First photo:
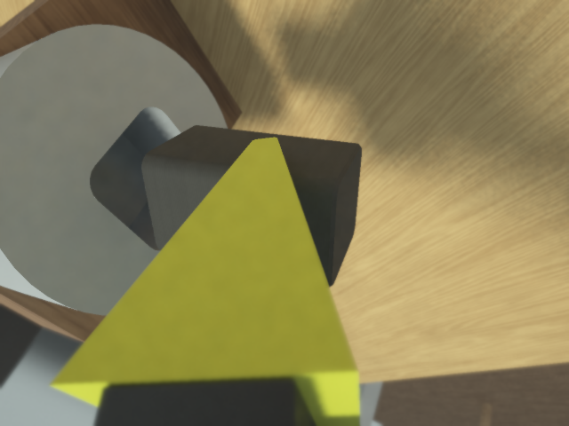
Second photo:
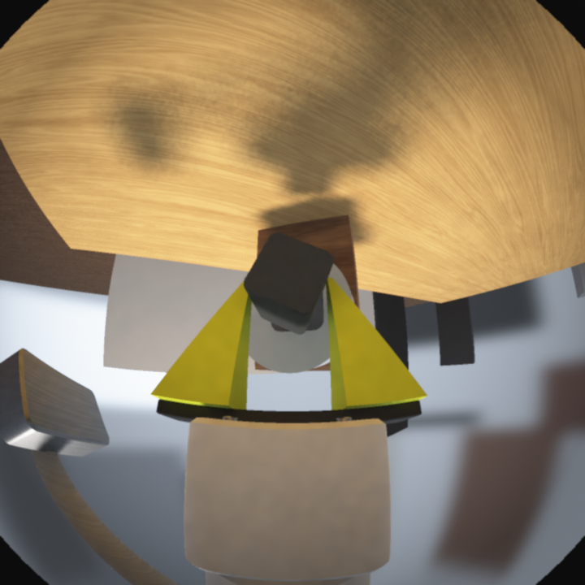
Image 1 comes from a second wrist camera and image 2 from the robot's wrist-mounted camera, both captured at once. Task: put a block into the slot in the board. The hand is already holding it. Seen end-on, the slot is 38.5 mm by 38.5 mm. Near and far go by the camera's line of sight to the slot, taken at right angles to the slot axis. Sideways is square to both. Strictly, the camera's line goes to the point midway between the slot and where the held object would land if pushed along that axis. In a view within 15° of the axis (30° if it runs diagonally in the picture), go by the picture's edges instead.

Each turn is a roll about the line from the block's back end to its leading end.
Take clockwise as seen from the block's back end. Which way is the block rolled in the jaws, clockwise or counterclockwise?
clockwise
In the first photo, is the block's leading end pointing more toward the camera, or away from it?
away
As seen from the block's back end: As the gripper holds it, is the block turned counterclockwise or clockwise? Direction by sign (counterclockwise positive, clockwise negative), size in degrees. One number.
-25
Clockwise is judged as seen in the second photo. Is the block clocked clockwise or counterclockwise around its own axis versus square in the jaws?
clockwise
